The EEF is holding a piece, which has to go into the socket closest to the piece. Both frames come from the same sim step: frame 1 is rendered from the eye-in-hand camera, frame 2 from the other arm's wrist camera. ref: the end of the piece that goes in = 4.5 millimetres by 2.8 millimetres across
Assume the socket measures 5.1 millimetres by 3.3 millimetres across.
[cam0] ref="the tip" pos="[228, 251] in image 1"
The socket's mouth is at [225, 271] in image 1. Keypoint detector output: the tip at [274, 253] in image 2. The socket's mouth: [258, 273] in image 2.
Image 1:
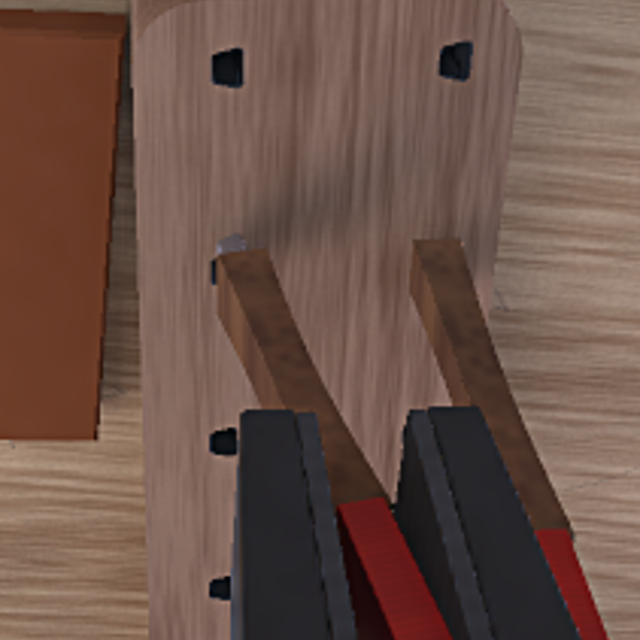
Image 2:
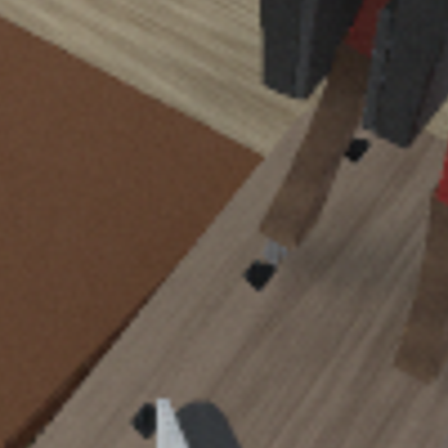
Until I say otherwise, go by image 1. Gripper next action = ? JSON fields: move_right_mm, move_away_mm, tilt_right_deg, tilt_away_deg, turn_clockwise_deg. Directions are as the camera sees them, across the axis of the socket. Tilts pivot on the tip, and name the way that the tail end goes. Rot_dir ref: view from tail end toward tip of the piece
{"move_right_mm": -0.7, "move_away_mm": 3.8, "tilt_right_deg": -11, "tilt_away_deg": 9, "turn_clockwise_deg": -2}
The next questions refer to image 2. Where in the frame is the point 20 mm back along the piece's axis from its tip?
[320, 155]
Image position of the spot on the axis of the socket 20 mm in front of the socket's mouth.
[267, 180]
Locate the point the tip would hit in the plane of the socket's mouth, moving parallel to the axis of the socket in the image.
[274, 257]
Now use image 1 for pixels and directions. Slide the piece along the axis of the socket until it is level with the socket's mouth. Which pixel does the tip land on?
[228, 246]
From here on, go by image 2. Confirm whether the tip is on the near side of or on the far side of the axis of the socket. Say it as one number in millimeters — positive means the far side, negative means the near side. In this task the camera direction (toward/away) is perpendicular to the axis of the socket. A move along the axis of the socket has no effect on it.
3.3
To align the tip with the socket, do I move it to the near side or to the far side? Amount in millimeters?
near side, 3.3 mm
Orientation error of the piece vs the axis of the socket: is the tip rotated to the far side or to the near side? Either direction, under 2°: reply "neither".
near side
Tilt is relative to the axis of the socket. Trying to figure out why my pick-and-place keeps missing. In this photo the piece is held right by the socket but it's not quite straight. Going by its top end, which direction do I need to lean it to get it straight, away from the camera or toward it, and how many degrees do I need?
Toward the camera, 5.2°
